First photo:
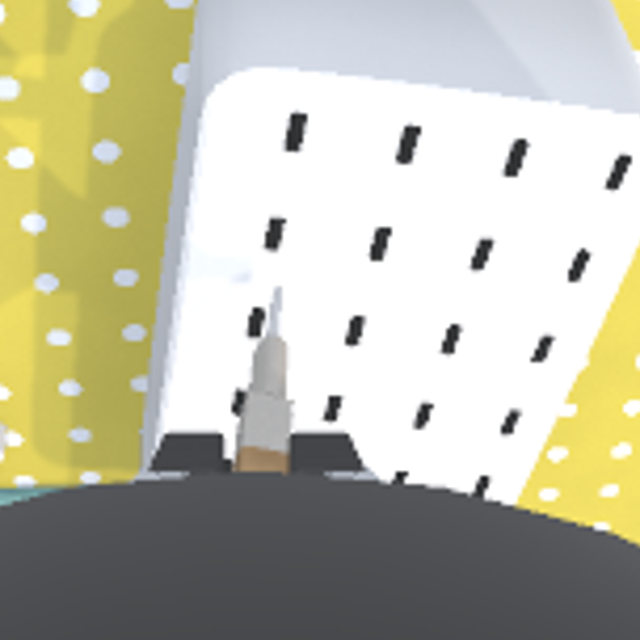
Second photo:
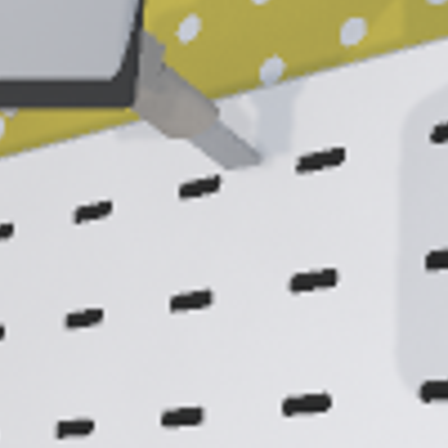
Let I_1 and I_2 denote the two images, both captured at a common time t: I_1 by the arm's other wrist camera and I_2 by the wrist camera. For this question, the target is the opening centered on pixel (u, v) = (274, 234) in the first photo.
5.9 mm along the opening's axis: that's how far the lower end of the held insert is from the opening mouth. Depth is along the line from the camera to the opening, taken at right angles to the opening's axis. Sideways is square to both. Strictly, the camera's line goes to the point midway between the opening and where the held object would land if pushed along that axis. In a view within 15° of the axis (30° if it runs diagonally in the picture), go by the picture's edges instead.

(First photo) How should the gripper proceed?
Swing the held insert's rear end 6 deg to the right, pivoting on its tip. Turn it 3 deg anticlockwise, as seen from its rear end. Shift the held insert 7 mm nearer to the camera. Then slide it straight in.

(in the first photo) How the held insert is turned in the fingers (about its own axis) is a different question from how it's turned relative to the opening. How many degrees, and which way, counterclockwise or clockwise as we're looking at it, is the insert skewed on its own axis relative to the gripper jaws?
11 degrees clockwise

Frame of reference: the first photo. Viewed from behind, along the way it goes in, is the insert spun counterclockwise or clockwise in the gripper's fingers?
clockwise
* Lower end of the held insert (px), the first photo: (275, 298)
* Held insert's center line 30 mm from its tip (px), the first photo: (261, 455)
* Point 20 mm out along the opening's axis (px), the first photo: (280, 332)
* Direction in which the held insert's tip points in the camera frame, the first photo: [0.07, -0.79, 0.61]
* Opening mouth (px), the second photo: (320, 160)
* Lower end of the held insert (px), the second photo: (245, 163)
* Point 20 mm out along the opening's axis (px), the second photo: (228, 101)
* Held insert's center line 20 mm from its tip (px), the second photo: (149, 87)
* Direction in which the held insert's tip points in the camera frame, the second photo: [0.65, 0.29, 0.70]
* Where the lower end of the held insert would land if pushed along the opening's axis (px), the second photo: (271, 179)
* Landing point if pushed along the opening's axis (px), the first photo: (273, 270)
